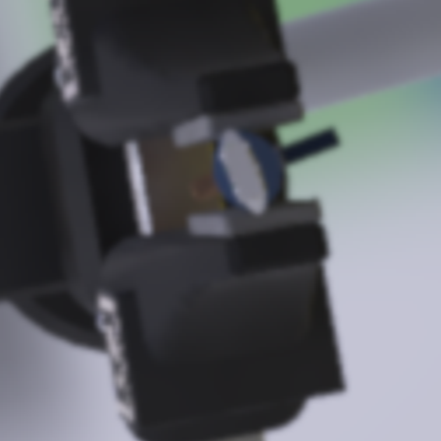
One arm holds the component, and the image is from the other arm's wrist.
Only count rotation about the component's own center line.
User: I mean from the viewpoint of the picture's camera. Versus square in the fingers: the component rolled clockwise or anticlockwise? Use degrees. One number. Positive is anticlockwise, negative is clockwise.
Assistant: 11.7
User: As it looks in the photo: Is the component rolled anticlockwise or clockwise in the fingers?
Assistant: anticlockwise
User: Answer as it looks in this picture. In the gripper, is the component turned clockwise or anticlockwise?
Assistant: anticlockwise
